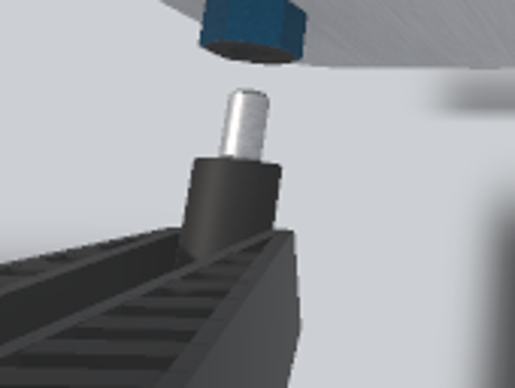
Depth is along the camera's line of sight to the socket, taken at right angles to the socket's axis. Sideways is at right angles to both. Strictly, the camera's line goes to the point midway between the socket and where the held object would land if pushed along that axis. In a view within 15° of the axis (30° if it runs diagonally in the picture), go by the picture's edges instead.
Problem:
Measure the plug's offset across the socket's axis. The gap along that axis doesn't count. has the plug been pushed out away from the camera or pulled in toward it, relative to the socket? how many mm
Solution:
pushed out away from the camera, 11 mm

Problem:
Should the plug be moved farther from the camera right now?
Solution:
No
